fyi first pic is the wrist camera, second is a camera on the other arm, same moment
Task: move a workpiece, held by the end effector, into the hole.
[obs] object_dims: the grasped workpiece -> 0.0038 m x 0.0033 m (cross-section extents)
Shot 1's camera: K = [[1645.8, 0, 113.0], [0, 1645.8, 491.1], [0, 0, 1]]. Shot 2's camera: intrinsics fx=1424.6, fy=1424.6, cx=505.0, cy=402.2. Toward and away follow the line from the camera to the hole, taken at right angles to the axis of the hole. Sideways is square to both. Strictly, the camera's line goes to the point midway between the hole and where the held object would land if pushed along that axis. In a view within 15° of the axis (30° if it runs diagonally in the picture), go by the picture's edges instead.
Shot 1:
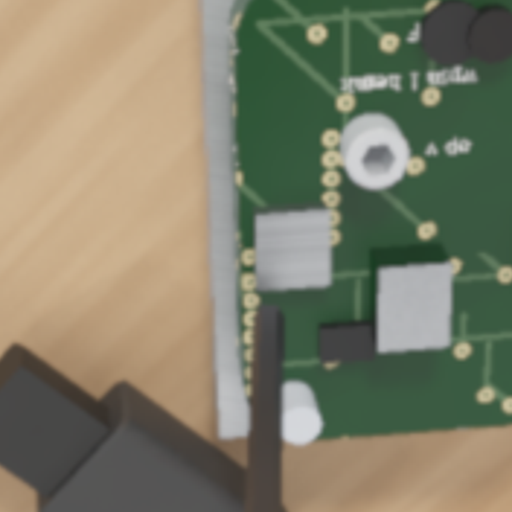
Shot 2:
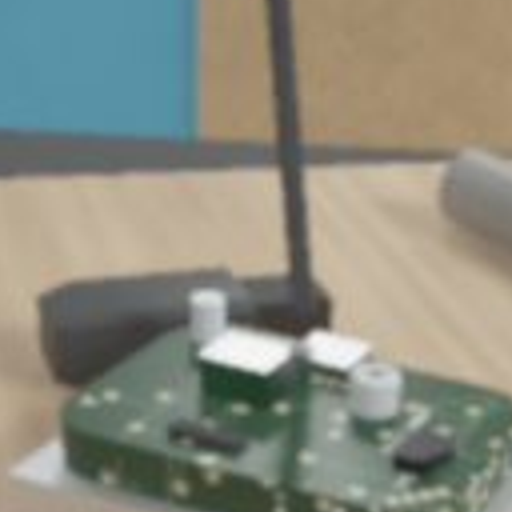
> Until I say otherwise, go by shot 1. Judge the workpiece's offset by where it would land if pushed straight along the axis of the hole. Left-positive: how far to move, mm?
-18.0 mm
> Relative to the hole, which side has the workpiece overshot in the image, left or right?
Left
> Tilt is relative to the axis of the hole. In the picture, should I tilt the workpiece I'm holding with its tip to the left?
Yes
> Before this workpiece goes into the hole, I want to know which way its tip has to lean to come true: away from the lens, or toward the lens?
Away from the lens
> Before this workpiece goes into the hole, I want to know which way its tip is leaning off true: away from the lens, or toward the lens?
Toward the lens
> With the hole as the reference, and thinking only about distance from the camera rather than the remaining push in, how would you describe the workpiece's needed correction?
Closer to the camera
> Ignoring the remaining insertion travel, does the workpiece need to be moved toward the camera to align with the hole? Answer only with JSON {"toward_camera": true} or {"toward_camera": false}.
{"toward_camera": true}
